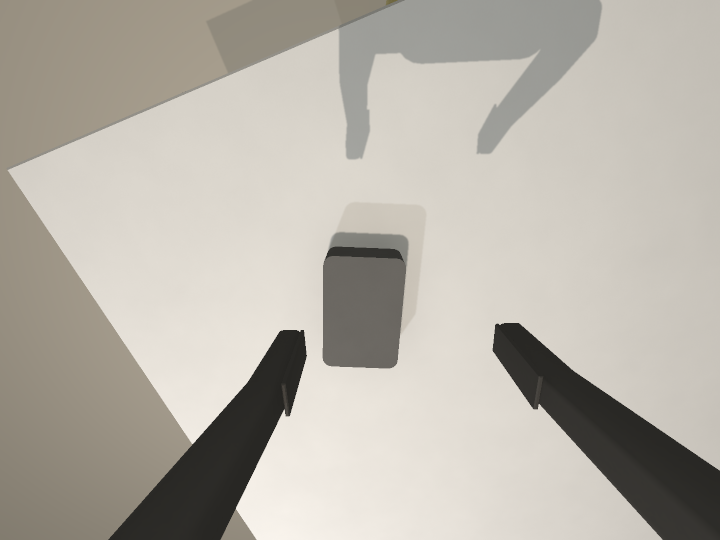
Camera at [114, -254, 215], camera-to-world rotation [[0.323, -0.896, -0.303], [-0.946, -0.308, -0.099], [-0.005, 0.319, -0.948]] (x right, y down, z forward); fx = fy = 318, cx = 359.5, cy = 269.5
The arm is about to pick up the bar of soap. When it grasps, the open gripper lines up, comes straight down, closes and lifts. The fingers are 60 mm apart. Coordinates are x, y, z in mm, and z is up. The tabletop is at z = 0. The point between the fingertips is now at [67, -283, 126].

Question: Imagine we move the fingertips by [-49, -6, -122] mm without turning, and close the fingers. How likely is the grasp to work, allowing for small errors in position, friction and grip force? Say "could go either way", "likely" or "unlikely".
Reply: could go either way

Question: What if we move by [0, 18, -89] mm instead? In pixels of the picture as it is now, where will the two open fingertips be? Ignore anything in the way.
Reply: [302, 252] and [405, 248]

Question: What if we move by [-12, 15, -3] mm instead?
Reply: [253, 354] and [432, 348]

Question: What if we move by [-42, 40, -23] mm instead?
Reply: [196, 369] and [339, 365]

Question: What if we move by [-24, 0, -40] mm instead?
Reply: [305, 339] and [436, 335]

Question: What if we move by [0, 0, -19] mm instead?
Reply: [314, 315] and [473, 310]

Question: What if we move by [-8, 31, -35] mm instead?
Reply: [244, 293] and [385, 289]

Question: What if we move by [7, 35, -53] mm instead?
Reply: [256, 248] and [386, 243]
